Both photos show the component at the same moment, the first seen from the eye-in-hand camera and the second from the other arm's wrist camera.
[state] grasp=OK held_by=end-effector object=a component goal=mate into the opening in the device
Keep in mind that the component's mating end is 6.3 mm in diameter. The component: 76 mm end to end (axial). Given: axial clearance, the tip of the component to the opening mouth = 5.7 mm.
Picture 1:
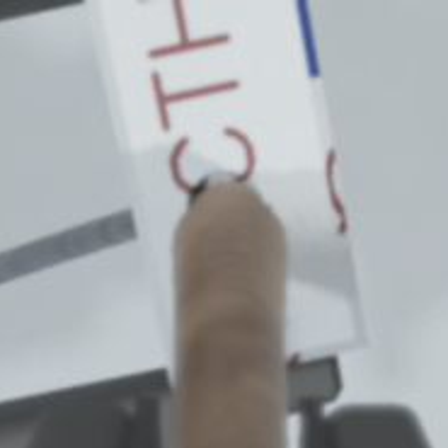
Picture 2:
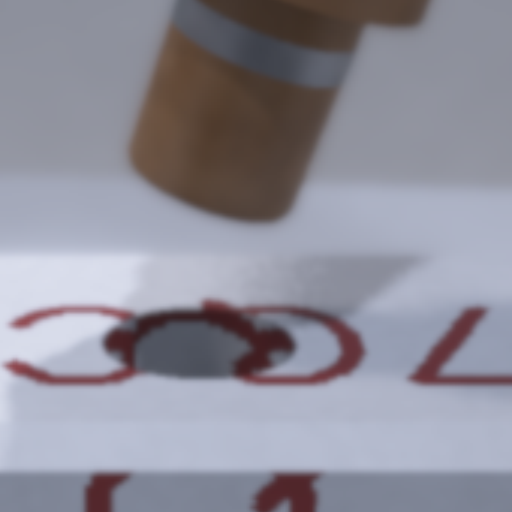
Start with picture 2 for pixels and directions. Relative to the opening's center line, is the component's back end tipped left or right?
Right

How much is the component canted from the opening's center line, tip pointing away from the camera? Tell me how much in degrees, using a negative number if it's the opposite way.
+3

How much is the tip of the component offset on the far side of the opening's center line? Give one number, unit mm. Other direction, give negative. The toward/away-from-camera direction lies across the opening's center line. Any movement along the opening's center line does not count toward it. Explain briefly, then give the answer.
Tip at [208, 183], opening at [199, 340]
Gap along the axis ≈ 5.7 mm
Pushed straight in, it lands at [203, 337]
Its miss has a component of 3.5 px away from the camera
Scale that way ≈ 10.1 px/mm
Offset = 3.5 / 10.1 = 0.3 mm
Answer: +0.3

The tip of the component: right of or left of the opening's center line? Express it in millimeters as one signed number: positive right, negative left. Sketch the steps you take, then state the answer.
Tip at [208, 183], opening at [199, 340]
Gap along the axis ≈ 5.7 mm
Pushed straight in, it lands at [203, 337]
Its miss has a component of 4.4 px right
Scale that way ≈ 26.89 px/mm
Offset = 4.4 / 26.89 = 0.2 mm
Answer: +0.2
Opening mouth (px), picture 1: [225, 210]
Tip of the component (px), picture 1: [229, 214]
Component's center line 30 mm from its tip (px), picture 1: [229, 372]
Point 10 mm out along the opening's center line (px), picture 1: [225, 215]
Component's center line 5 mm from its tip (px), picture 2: [258, 45]
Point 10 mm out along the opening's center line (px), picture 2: [207, 60]
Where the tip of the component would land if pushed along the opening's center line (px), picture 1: [229, 212]

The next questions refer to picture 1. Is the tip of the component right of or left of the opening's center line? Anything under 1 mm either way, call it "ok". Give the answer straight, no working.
ok

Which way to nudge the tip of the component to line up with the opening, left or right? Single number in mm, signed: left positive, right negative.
+0.4
